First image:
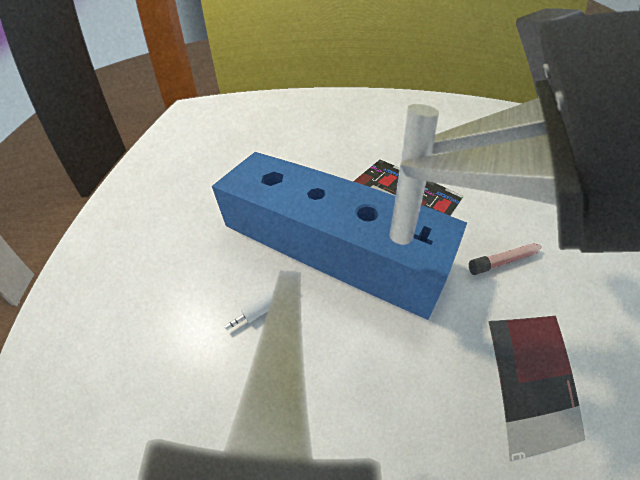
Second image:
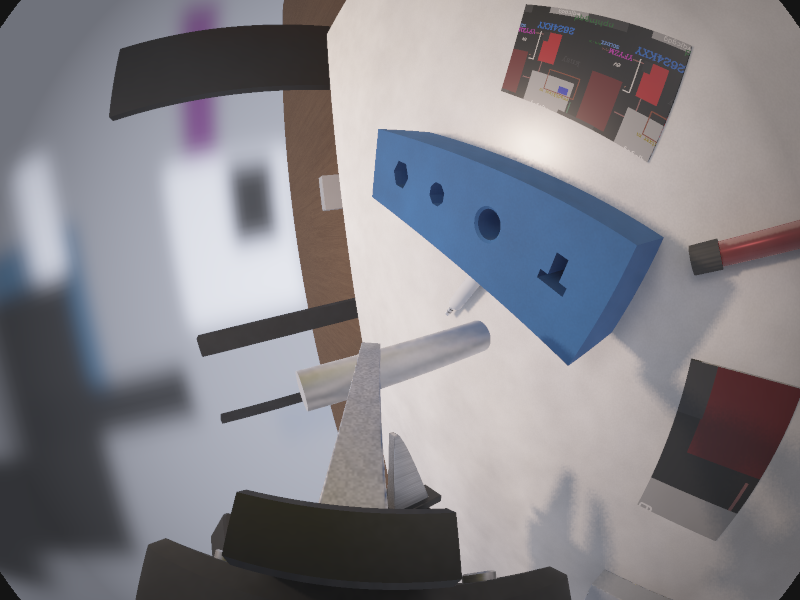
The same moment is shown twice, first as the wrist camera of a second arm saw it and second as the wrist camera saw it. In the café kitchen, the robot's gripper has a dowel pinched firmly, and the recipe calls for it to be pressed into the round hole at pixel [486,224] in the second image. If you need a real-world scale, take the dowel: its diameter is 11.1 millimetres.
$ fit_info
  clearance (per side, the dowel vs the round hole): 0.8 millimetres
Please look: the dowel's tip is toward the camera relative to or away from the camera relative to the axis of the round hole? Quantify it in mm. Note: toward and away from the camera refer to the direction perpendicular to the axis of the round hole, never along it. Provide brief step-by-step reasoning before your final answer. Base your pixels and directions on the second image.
The second image: tip at (479, 335), round hole at (486, 224)
The first image: tip at (401, 235), round hole at (367, 212)
Let g be the gap along the axis, d the offset away from the second image's camera, and s the offset downward in the second image
s ≈ 39.2 mm
In the second image it looks 5.5 mm out along the axis: 0.71 g + 0.69 d - 0.16 s = 5.5
In the first image it looks 16.3 mm across the axis (right is positive): -0.95 d + 0.32 s = 16.3
Solving: g = 20.4 mm, d = -4.0 mm
=> toward, 4.0 mm
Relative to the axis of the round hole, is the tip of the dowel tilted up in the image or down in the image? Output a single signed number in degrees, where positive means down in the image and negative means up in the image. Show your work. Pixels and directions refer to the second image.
Tip at (479, 335)
50 mm back along its center line: (341, 380)
If it were straight, that would be at (341, 384)
The difference has a component of 5.3 px up in the image
At about 3.56 px/mm, that's 5.3 / 3.56 = 1.5 mm
Its rear end leans asin(1.5 / 50) = 2° that way, so its tip points down in the image
=> 2
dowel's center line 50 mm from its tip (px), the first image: (419, 137)
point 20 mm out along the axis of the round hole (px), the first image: (369, 185)
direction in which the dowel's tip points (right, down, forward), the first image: [0.03, 0.69, 0.72]
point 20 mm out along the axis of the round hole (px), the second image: (447, 228)
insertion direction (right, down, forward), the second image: [0.87, -0.22, 0.44]
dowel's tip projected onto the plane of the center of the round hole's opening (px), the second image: (517, 320)
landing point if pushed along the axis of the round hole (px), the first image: (395, 263)
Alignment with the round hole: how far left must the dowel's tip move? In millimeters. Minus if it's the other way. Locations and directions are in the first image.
18.7
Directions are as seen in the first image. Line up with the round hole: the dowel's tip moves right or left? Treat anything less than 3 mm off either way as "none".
left
